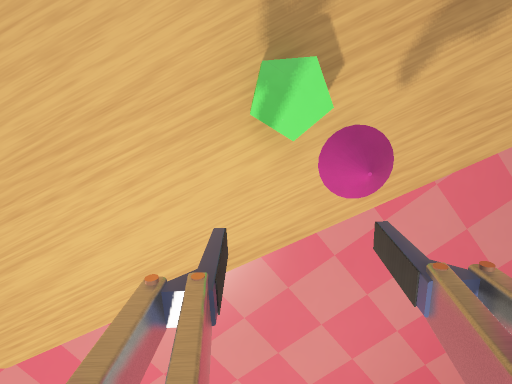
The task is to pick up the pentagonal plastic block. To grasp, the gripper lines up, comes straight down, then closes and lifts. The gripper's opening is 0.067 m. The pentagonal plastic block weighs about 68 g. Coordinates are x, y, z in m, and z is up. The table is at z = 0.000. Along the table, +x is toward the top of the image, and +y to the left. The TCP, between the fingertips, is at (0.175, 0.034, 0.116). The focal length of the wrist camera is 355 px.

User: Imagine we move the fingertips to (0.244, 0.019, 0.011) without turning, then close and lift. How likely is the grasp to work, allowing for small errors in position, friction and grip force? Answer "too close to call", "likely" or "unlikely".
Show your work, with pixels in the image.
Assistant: Open fingertips: (258, 81) and (356, 76)
Their height above the table: 0.011 m
Way in: a finger hits the pentagonal plastic block at (258, 75).
Answer: unlikely
